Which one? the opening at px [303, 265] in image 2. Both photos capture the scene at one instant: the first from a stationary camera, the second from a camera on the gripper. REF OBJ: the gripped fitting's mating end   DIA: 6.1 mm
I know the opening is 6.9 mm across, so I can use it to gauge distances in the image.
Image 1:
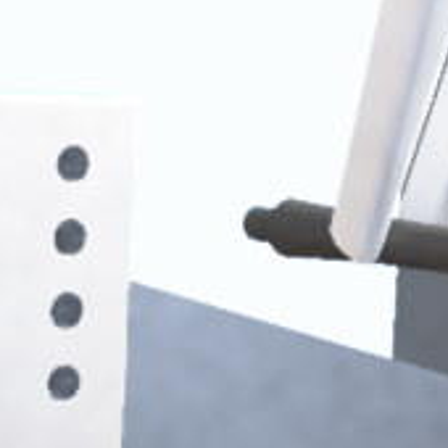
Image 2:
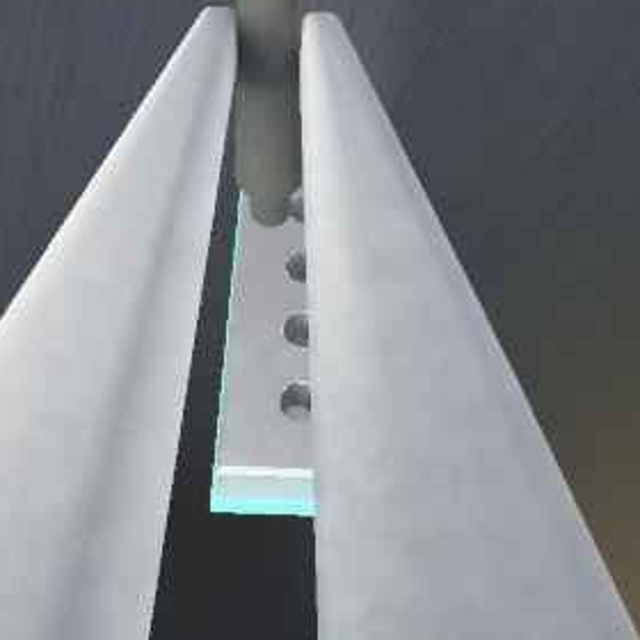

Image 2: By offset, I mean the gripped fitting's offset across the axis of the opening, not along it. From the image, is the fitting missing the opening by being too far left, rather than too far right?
Yes

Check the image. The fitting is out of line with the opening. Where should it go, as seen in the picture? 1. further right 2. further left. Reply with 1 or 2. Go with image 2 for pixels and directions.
1

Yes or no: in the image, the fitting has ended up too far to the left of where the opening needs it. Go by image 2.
Yes

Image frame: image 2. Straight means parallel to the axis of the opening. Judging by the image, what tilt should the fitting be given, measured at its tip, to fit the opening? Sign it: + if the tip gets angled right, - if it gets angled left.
-2°

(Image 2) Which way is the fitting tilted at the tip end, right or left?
Right

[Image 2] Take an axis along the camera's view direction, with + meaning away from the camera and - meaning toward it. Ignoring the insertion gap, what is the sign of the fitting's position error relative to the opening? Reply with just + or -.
-

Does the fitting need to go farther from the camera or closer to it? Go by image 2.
Farther from the camera, by 20 mm.

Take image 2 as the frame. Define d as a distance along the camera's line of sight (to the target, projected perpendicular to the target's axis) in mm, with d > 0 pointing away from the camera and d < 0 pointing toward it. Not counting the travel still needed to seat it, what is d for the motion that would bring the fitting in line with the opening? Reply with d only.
20
